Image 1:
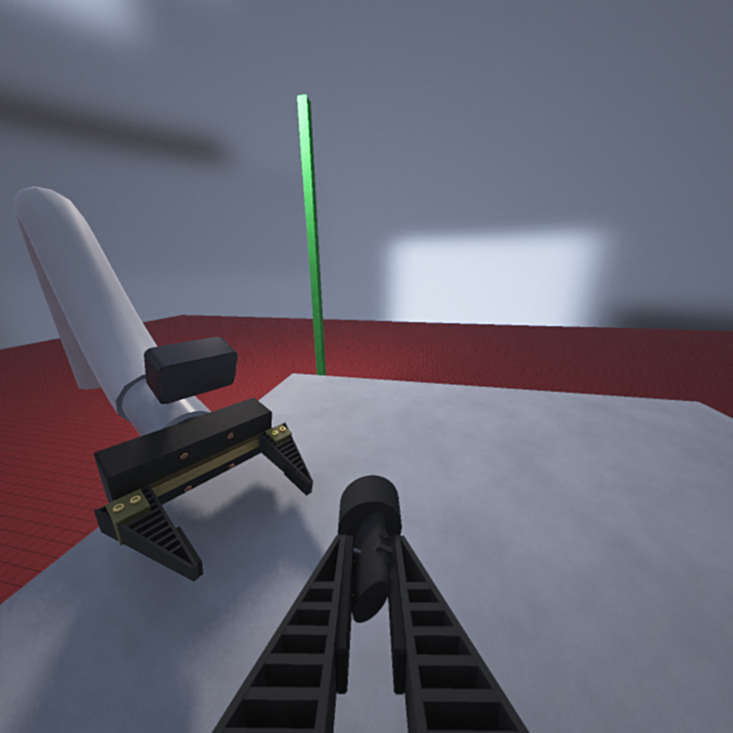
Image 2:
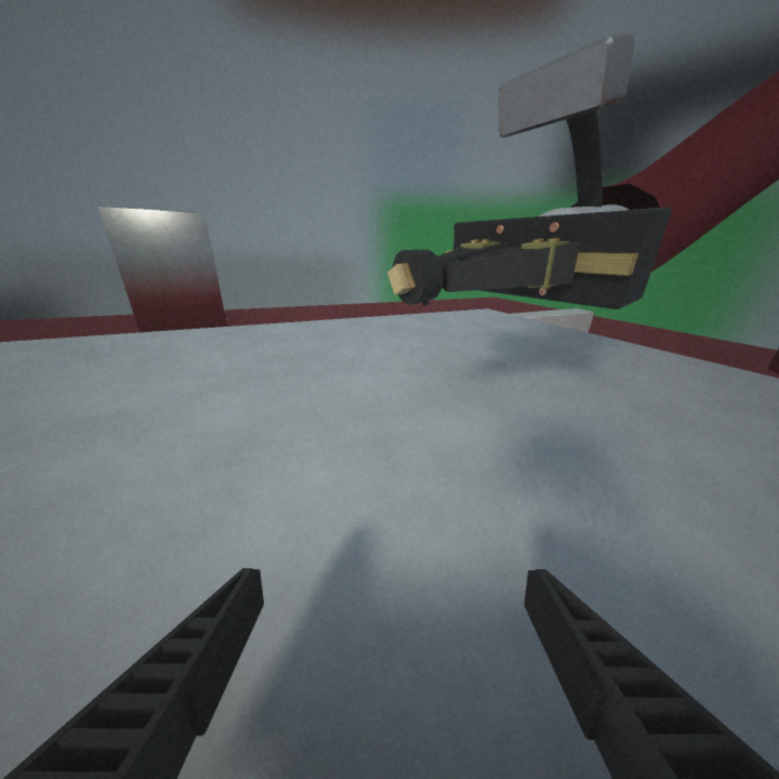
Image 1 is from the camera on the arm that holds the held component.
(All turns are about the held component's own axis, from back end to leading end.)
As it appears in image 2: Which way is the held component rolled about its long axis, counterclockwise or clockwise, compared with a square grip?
Counterclockwise
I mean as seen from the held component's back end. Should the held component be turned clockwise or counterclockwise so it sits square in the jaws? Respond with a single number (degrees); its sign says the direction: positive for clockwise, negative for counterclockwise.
-28
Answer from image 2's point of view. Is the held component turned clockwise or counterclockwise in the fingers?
Counterclockwise
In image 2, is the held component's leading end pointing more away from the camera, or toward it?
Toward
